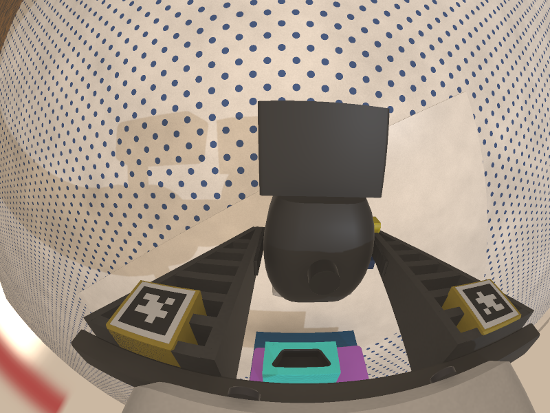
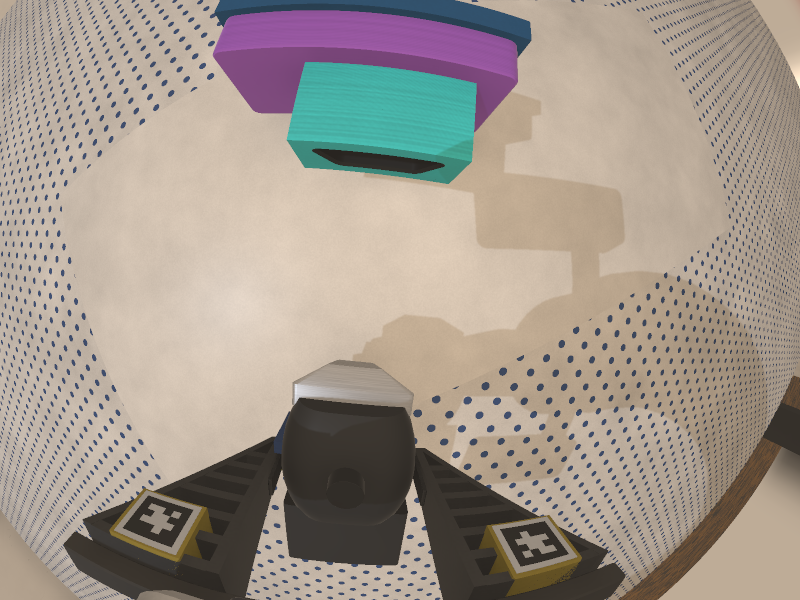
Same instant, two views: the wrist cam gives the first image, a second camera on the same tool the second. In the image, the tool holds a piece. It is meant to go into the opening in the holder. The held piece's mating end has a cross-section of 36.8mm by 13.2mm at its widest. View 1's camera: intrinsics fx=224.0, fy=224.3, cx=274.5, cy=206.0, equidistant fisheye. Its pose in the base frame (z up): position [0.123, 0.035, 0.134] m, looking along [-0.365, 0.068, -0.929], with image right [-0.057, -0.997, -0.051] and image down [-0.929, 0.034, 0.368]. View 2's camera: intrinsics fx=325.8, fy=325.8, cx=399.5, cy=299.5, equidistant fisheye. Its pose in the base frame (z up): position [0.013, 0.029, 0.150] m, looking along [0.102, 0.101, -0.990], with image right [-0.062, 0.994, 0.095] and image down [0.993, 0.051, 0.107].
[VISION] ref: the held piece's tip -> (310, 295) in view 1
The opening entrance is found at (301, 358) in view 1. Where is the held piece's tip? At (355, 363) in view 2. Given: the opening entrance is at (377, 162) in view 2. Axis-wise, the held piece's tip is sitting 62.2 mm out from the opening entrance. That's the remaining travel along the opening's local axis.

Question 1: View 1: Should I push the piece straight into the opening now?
Yes. It's lined up and straight, so push it straight in.
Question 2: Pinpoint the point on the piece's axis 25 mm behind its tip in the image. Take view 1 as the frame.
(315, 254)
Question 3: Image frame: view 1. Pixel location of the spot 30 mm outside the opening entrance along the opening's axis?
(305, 333)
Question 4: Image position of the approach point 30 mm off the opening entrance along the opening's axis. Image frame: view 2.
(365, 259)
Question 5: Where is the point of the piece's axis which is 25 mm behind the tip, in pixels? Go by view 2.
(350, 434)
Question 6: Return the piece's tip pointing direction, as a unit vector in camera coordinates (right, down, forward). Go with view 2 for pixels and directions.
[0.11, -0.99, -0.10]
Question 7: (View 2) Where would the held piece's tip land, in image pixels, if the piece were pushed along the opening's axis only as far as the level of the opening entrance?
(377, 162)
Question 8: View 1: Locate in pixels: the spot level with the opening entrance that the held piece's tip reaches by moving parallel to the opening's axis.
(301, 358)
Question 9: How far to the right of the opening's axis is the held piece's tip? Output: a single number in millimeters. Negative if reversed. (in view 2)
-0.1
